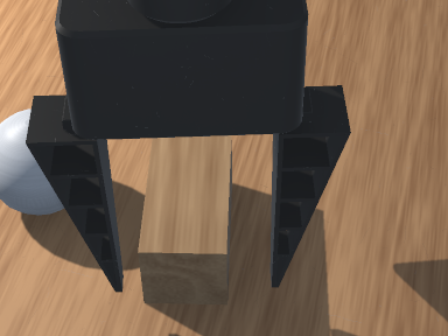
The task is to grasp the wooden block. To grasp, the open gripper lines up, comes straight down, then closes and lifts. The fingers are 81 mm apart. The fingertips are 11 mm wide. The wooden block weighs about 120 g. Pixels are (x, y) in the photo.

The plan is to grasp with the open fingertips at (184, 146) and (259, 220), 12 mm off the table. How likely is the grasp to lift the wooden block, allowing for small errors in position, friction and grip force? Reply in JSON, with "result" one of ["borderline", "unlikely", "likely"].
{"result": "unlikely"}
